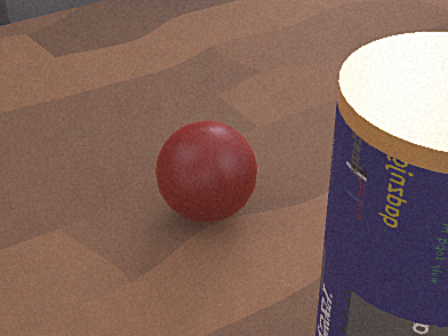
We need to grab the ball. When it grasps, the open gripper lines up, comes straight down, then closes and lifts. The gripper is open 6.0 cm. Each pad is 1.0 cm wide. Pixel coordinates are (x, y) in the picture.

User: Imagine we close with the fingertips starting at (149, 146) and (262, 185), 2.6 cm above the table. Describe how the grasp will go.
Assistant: It's held firmly, and lifts cleanly.
